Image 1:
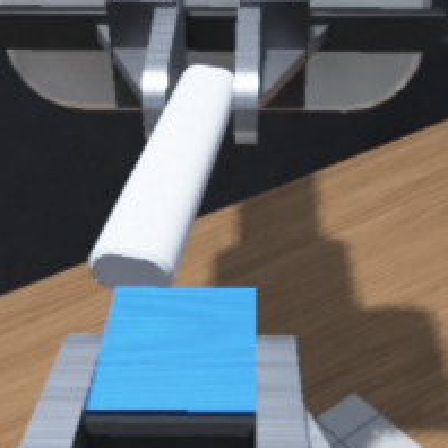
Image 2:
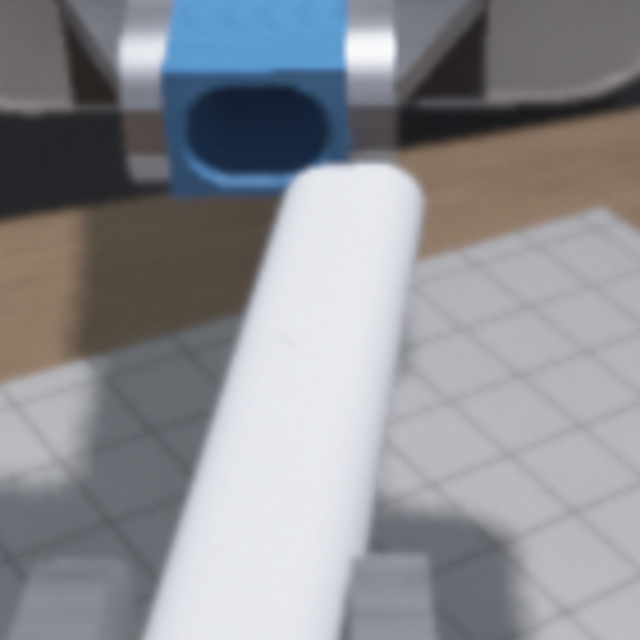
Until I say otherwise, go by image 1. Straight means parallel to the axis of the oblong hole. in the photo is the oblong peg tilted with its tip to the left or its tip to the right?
left
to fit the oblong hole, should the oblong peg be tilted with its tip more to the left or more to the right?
right
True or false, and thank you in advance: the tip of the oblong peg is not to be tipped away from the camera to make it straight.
True
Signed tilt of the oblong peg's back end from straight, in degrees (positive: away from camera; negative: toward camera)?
-2°
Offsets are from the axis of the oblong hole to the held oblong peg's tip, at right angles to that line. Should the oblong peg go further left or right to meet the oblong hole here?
right
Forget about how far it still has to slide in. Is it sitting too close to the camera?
No
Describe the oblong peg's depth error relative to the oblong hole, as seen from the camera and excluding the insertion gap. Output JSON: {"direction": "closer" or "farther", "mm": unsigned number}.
{"direction": "farther", "mm": 2.8}
